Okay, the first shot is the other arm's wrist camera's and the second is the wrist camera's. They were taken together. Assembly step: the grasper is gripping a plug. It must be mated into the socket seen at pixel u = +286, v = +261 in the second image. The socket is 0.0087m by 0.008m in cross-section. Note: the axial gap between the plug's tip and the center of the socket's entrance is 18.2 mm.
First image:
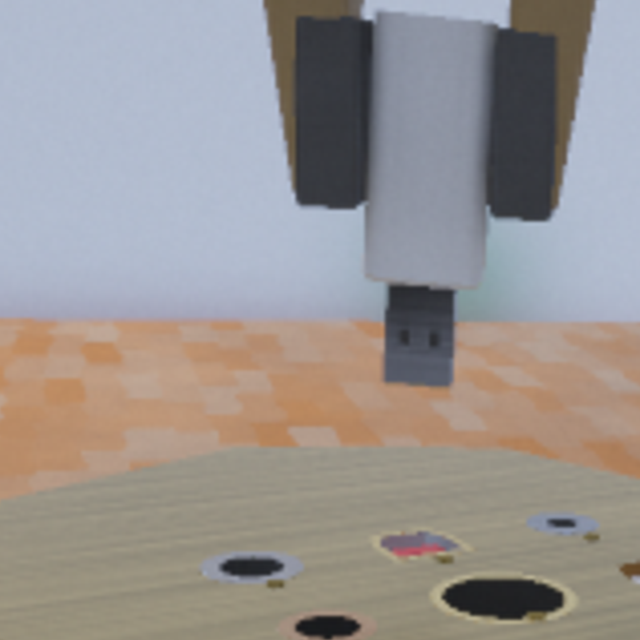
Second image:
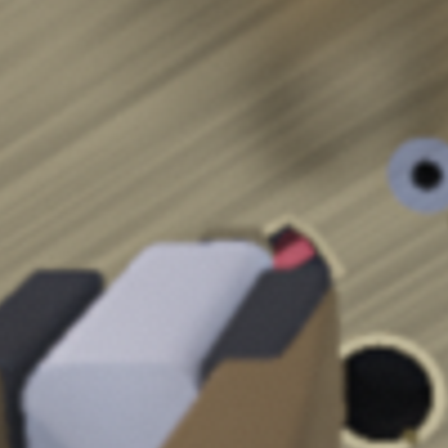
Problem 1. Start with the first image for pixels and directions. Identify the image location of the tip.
(419, 381)
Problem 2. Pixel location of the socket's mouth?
(417, 543)
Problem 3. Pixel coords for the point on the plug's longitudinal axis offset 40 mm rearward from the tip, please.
(437, 27)
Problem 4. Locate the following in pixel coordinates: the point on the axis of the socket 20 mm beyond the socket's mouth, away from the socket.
(419, 379)
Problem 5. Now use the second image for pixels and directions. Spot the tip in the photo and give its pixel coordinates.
(236, 258)
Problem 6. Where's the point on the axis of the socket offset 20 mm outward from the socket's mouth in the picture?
(242, 329)
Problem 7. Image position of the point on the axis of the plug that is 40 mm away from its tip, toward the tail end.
(117, 428)
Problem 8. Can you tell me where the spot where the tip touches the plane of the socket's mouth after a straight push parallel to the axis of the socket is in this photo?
(277, 203)
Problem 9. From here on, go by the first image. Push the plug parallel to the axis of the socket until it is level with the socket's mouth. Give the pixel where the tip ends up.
(417, 525)
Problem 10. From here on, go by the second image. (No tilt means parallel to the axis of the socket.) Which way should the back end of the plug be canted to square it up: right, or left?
It should be canted left.
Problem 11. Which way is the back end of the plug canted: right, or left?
It's canted right.
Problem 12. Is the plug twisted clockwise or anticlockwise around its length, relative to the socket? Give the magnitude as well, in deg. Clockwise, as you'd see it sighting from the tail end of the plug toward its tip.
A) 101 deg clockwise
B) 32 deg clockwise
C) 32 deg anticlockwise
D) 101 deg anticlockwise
B
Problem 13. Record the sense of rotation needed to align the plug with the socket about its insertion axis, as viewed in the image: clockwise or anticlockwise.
anticlockwise
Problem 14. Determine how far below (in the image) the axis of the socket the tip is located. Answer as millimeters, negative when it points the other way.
-7.4
